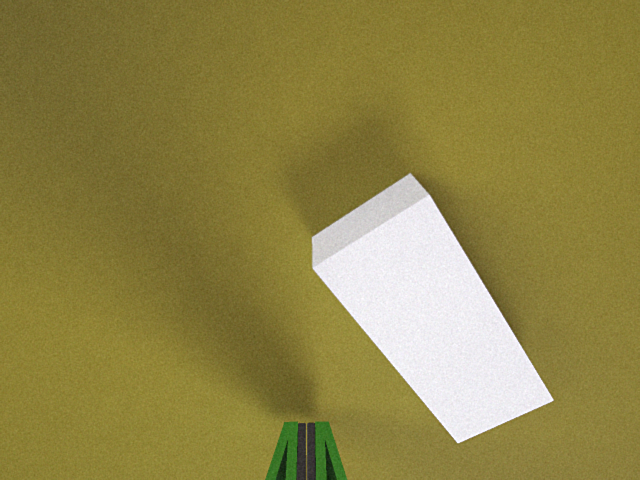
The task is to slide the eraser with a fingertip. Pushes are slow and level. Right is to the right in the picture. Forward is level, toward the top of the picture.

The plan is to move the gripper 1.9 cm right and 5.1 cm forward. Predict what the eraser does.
It slides, and turns clockwise by about 30° (seen from above).
